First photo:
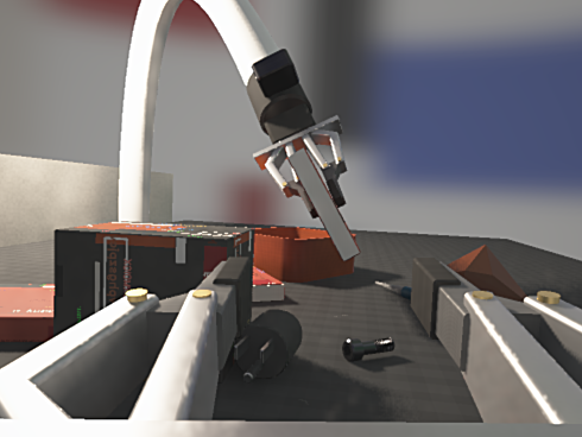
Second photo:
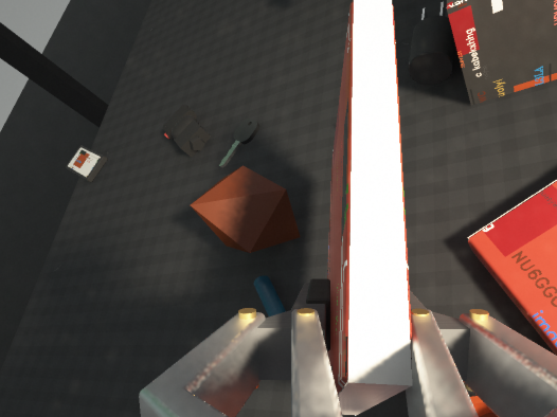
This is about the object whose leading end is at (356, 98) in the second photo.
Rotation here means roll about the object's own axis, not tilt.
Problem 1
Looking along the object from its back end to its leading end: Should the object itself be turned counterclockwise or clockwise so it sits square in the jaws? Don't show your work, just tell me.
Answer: counterclockwise
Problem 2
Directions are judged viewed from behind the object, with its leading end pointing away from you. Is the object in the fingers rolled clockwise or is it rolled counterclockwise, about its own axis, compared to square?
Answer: clockwise
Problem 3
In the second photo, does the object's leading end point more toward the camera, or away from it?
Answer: away
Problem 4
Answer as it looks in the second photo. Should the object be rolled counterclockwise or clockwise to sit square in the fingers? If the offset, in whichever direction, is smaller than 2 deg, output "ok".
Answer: counterclockwise
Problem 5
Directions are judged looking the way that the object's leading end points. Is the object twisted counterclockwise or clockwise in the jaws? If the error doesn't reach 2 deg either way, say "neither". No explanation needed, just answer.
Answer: clockwise
